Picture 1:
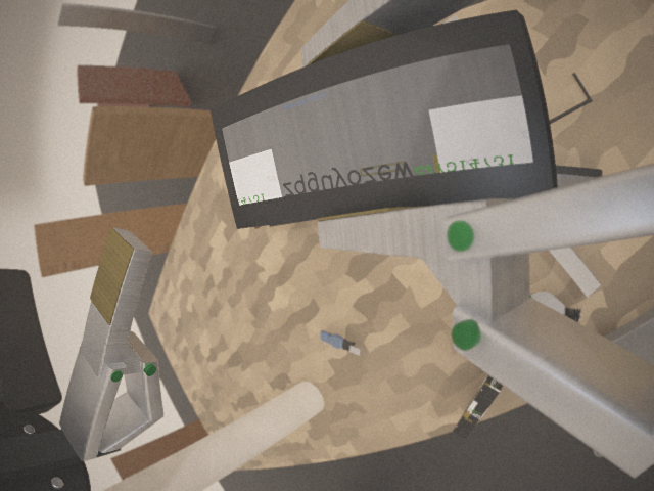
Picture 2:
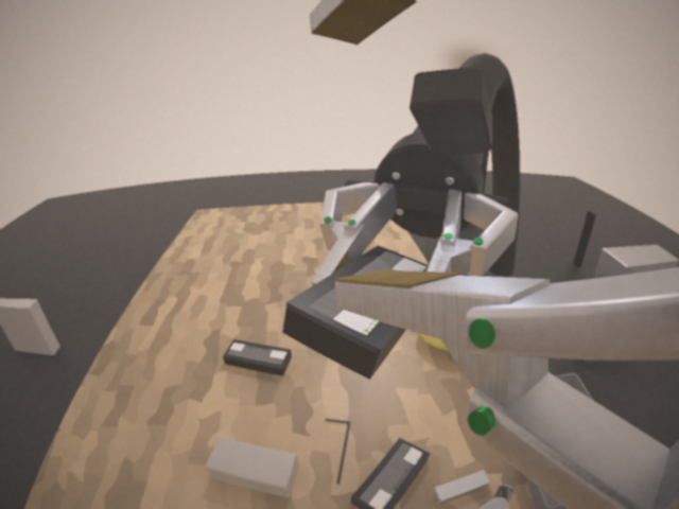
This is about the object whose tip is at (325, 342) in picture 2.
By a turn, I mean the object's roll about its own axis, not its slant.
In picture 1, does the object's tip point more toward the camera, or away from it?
away

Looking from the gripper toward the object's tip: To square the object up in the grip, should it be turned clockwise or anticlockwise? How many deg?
clockwise, 12 degrees
